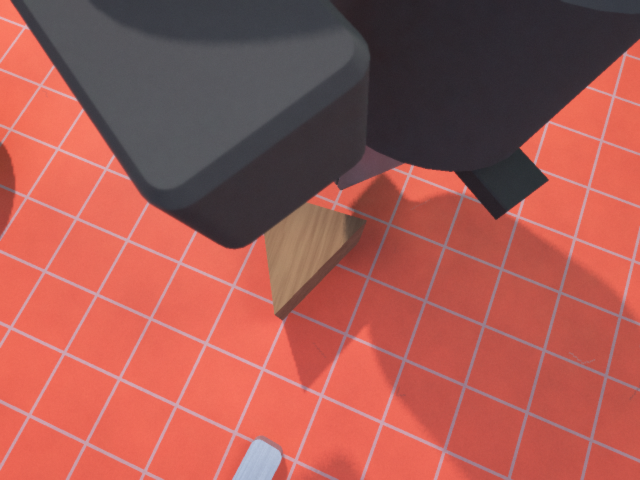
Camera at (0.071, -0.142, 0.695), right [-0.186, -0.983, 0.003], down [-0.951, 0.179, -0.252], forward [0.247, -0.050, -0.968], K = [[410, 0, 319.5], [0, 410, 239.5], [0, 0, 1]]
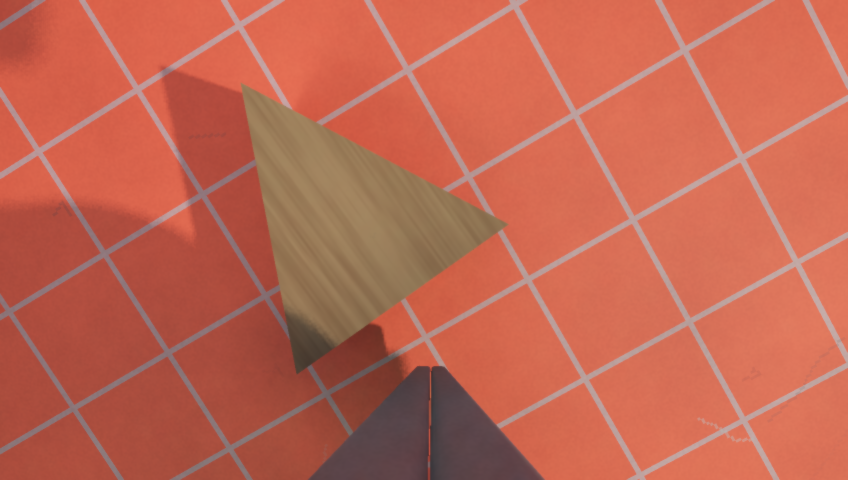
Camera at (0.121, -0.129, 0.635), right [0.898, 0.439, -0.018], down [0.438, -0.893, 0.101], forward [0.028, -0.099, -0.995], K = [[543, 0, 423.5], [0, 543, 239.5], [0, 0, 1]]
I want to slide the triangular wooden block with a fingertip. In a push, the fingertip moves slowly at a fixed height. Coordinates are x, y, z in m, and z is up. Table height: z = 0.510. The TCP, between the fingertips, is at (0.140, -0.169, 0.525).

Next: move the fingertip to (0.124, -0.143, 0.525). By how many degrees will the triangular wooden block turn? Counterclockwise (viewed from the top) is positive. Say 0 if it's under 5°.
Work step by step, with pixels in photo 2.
The push goes from (430, 398) to (415, 252).
In photo 2, it goes mostly up.
The center of mass is at (362, 222).
The push's line passes right of the center of mass.
Pushing up, right of the center of mass, turns it counterclockwise.
Answer: 10
